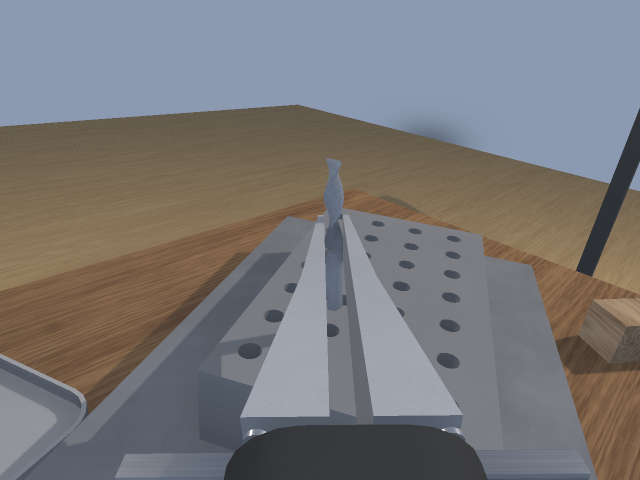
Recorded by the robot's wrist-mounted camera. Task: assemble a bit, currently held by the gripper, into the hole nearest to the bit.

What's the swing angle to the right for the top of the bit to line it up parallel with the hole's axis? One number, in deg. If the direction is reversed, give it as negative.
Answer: 6

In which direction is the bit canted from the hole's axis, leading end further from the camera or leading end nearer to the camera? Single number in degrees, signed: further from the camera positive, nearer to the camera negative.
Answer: 1

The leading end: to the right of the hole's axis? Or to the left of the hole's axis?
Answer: right

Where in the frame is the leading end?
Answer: x=333, y=306

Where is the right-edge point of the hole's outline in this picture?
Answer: x=339, y=331

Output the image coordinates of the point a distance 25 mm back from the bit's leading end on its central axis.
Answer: x=333, y=260

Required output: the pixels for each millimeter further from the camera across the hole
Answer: 1.3

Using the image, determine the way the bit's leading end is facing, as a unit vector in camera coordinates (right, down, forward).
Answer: [0.01, 0.90, 0.44]

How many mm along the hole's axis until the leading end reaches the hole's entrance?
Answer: 13.3 mm

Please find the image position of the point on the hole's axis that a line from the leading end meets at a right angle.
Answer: x=331, y=307

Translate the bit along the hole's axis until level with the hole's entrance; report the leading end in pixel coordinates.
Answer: x=330, y=329
